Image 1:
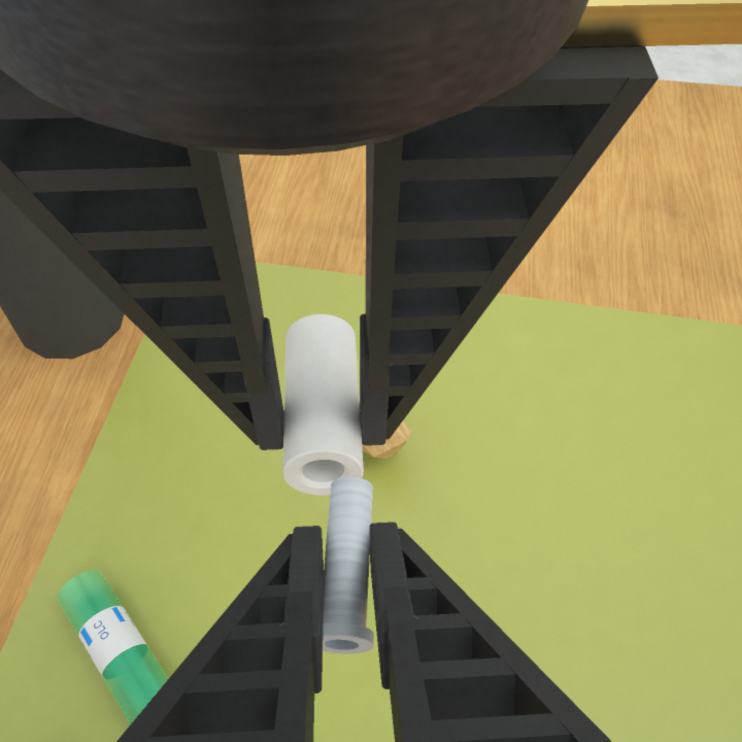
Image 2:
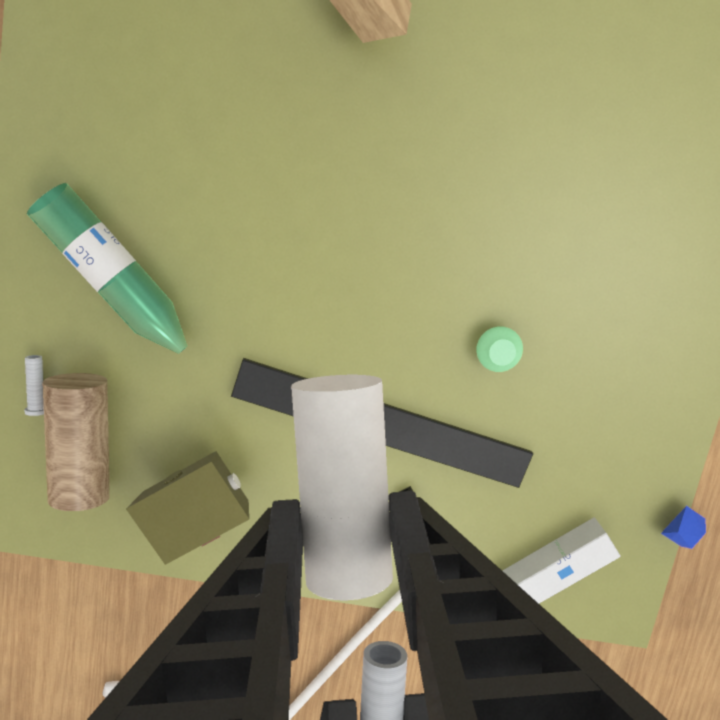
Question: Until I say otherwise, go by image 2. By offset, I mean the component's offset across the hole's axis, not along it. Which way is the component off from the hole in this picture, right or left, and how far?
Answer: Right, 5.9 mm
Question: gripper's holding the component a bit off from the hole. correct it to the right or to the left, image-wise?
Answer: to the left
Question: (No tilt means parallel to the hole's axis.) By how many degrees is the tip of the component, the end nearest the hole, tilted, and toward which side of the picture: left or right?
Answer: 6° to the right
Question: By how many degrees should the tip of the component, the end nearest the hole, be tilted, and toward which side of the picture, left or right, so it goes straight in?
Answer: 6° to the left
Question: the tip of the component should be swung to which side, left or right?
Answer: left
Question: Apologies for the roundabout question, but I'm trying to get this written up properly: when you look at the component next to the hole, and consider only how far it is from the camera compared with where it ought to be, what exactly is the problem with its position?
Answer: It's too close to the camera
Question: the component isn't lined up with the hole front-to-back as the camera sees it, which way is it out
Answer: forward, toward the camera
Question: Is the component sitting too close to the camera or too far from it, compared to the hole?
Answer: Too close
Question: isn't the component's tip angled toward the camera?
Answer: yes
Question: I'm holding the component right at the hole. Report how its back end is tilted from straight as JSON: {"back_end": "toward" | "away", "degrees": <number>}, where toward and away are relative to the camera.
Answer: {"back_end": "away", "degrees": 6}
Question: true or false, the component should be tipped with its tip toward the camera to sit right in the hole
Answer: false
